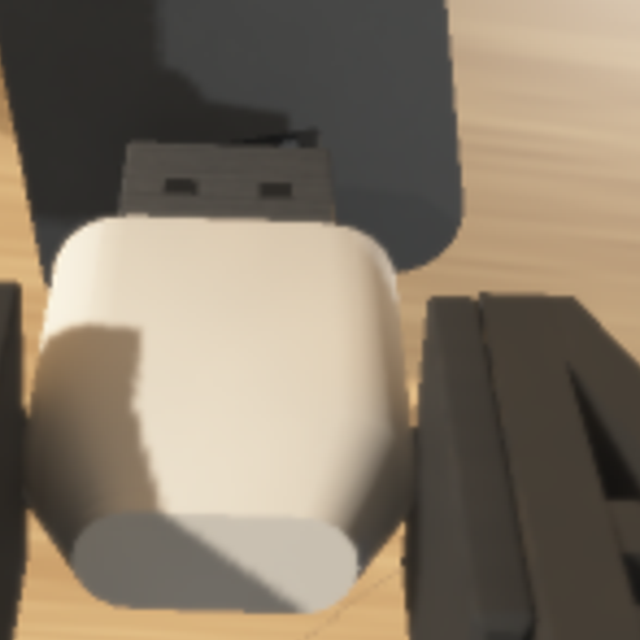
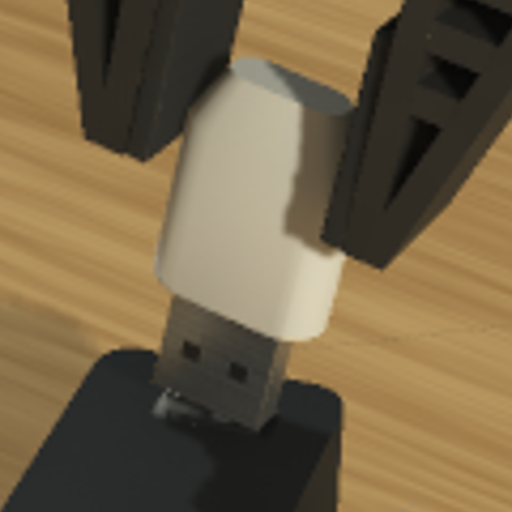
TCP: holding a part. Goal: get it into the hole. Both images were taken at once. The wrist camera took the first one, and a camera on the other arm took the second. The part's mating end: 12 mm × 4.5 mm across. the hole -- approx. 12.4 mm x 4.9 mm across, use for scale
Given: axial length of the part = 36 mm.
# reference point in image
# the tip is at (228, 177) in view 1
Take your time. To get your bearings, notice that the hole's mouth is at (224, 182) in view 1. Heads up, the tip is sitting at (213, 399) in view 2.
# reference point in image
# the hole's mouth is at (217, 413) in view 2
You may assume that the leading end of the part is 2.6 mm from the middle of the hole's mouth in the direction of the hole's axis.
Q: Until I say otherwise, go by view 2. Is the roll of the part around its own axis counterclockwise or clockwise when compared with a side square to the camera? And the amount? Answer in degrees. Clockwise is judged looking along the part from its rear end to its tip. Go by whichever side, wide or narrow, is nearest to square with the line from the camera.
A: Clockwise, 19°
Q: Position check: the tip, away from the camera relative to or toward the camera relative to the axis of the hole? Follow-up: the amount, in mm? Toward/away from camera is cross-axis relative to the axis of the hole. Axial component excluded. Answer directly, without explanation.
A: Toward, 1.3 mm
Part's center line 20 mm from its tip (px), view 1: (222, 360)
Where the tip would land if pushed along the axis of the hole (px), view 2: (212, 420)
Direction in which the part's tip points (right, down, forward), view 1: [0.00, -0.53, 0.85]
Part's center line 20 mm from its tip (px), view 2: (255, 231)
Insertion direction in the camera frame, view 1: [-0.15, -0.43, 0.89]
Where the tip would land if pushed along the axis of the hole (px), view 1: (222, 161)
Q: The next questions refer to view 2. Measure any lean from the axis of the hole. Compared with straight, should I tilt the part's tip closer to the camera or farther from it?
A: Farther from the camera.
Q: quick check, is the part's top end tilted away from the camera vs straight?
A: yes
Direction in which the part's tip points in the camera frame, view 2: [-0.25, 0.83, 0.49]
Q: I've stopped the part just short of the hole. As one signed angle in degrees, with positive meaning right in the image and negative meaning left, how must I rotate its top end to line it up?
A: -10°
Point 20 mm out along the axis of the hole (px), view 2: (221, 246)
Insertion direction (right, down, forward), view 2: [-0.07, 0.84, 0.54]
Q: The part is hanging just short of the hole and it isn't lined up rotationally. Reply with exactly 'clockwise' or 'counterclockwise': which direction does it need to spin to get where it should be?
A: counterclockwise
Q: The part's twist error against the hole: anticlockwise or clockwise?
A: The twist error is clockwise.
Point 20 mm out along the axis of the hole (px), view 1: (277, 323)
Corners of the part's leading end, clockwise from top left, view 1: (127, 139), (332, 147), (327, 214), (127, 207)
